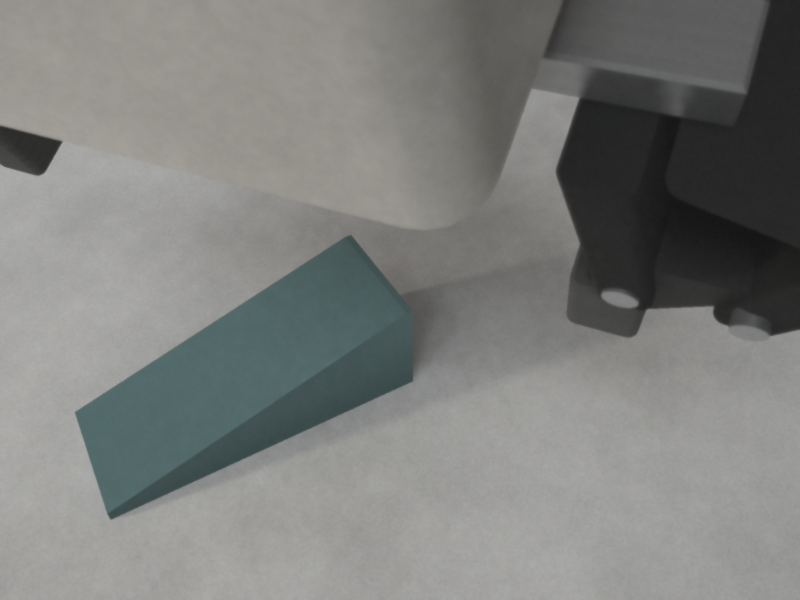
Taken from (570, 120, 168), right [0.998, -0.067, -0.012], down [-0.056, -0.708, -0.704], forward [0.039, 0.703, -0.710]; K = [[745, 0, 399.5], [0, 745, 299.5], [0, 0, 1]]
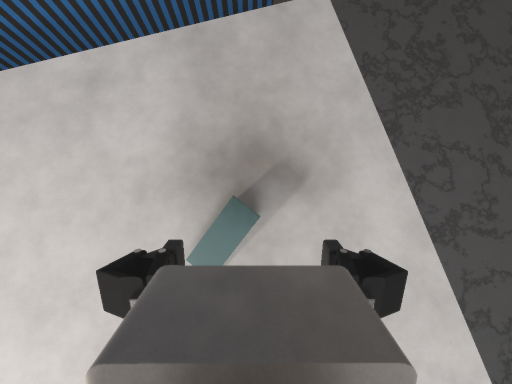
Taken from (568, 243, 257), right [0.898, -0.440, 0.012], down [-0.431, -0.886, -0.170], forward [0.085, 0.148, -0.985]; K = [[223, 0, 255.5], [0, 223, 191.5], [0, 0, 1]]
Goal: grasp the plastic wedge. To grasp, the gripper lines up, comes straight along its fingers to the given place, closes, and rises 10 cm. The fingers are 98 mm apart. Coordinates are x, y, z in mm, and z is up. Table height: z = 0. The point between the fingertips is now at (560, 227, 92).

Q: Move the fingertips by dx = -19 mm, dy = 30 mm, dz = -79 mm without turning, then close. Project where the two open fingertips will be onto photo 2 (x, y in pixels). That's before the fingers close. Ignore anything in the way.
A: (179, 230) and (270, 230)

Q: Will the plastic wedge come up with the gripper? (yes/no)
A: yes

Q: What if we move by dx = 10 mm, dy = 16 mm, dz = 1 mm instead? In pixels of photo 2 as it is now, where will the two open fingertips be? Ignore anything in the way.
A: (187, 229) and (322, 229)

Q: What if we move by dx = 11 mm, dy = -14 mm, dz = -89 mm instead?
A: (222, 254) and (311, 254)
